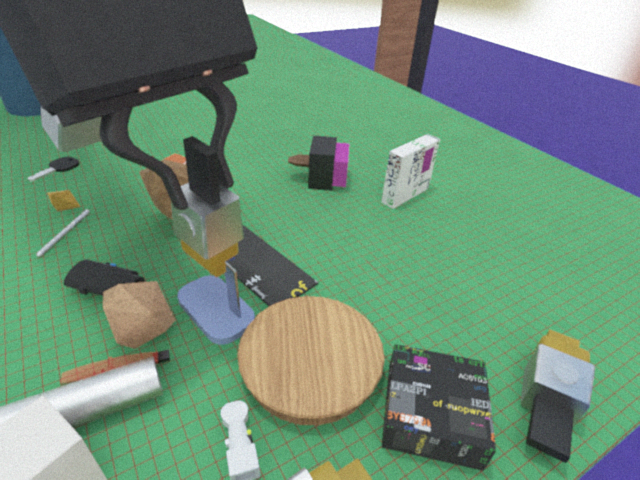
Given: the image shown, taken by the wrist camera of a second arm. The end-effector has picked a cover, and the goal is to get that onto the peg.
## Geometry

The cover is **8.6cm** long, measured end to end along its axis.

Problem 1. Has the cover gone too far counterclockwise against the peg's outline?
Yes
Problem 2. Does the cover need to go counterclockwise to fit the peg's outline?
No
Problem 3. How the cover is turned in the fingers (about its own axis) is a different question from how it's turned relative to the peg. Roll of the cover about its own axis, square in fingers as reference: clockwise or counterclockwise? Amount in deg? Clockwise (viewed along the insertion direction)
0.0°
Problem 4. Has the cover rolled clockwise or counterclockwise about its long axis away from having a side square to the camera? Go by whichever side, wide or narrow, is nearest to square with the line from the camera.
counterclockwise
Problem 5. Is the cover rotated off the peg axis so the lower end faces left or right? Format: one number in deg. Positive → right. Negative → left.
-2.0
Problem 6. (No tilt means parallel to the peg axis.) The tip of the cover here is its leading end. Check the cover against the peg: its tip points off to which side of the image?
Left
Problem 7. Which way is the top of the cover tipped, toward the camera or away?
toward
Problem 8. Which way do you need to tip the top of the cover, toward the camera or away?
away
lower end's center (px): (212,267)
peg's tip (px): (229,266)
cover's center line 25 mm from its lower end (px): (209,237)
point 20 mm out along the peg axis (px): (227,241)
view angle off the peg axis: 48.7°
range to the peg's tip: 27.5 cm
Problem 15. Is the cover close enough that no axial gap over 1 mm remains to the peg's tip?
yes
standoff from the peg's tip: 1 mm
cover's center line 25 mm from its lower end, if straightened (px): (207,235)
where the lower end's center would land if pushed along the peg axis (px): (212,268)
